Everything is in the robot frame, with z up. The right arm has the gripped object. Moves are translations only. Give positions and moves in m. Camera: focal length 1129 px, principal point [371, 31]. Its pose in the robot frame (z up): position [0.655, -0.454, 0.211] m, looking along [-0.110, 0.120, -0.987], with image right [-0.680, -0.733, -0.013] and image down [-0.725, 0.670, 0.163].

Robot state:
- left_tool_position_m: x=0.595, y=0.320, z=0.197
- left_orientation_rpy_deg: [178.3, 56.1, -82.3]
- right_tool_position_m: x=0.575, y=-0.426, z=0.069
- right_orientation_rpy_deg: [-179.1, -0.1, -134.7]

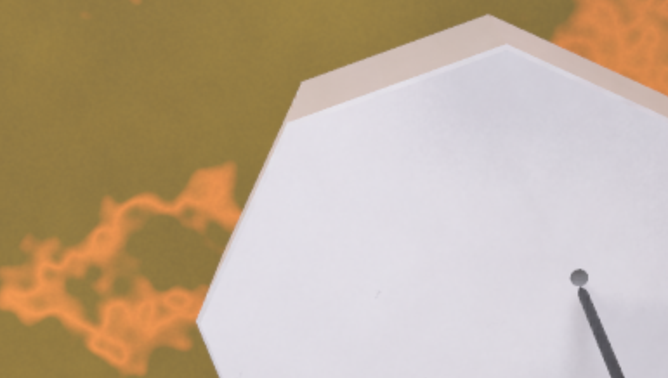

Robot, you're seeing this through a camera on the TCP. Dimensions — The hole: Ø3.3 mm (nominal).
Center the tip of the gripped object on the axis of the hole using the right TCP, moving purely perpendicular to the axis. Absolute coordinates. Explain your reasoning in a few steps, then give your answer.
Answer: Now at x=0.575, y=-0.426, z=0.069
Move by x=0.000, y=-0.001, z=0.000
x: 0.575 + 0.000 = 0.575
y: -0.426 - 0.001 = -0.427
z: 0.069 + 0.000 = 0.069
Answer: x=0.575, y=-0.427, z=0.069
